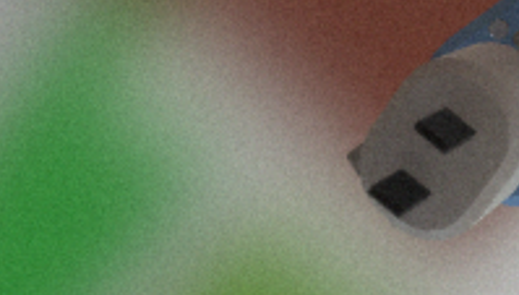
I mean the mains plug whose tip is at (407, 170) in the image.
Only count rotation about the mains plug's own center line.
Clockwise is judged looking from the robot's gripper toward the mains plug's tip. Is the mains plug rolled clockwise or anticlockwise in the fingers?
clockwise
